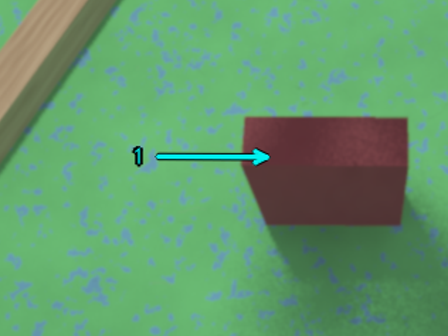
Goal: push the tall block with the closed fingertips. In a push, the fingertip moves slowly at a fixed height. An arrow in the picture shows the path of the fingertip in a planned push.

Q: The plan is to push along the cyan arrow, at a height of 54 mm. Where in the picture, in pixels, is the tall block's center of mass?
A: (329, 176)

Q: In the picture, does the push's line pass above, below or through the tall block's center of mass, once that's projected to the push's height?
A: Through it

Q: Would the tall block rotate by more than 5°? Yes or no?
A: No
